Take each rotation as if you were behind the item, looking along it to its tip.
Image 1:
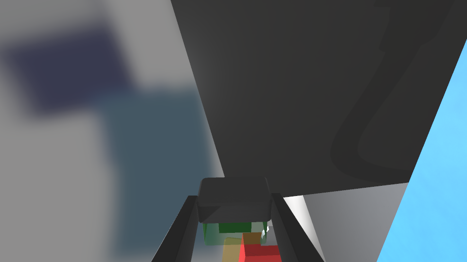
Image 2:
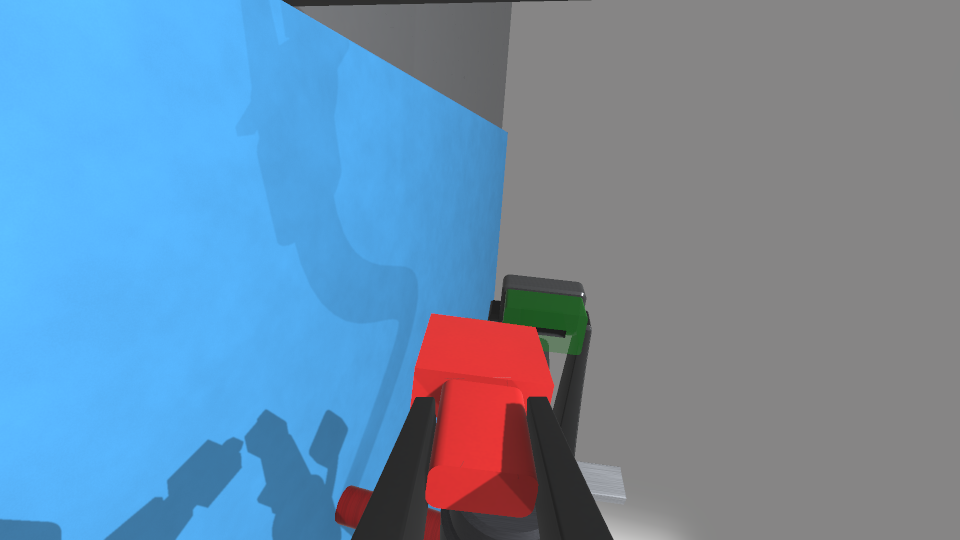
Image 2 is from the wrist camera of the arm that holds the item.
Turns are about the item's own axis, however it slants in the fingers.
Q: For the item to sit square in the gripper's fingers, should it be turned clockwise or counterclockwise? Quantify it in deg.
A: 9° counterclockwise
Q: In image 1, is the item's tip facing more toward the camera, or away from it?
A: toward
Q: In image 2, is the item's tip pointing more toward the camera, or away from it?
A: away
